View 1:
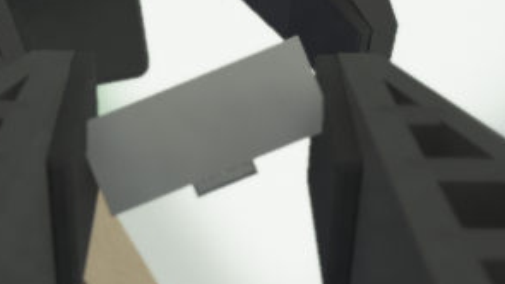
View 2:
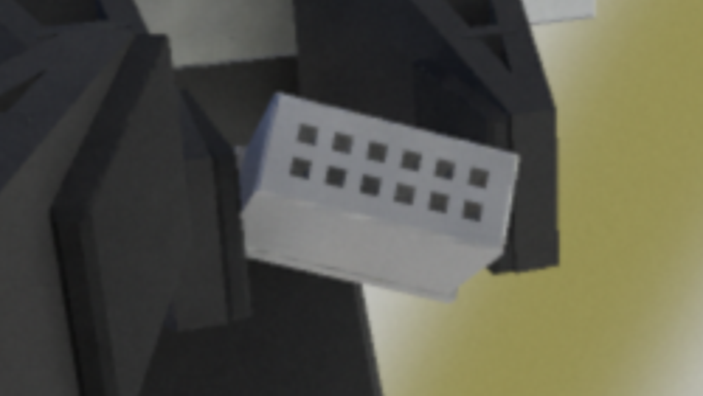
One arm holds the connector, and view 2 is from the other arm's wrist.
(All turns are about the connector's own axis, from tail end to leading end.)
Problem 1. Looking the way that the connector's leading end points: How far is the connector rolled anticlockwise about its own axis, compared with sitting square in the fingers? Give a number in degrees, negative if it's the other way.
23
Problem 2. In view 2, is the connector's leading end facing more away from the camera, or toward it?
Toward
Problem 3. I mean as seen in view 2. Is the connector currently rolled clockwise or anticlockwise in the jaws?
Clockwise
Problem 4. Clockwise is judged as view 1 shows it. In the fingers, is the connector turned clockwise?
No
